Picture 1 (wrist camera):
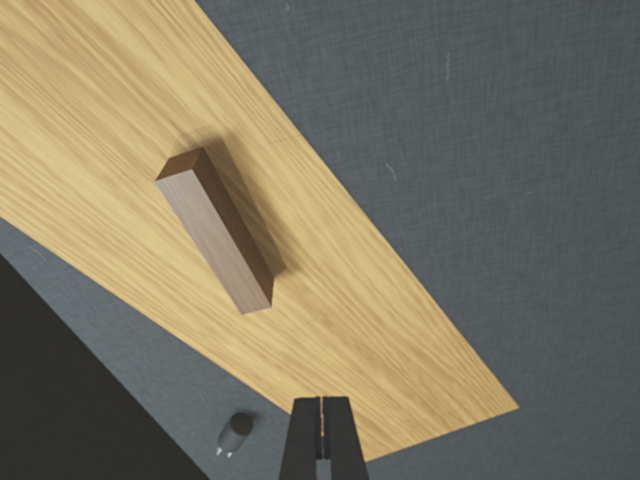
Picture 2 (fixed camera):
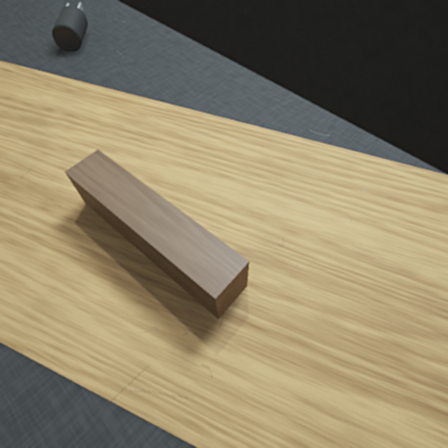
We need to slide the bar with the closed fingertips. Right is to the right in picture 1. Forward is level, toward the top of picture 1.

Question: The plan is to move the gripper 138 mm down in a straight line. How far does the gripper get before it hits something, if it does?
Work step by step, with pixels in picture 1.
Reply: Path of the gripper's tip: [321, 401] to [315, 168]
Height above the table: 182 mm to 44 mm
Nothing is in the way.
Answer: All the way
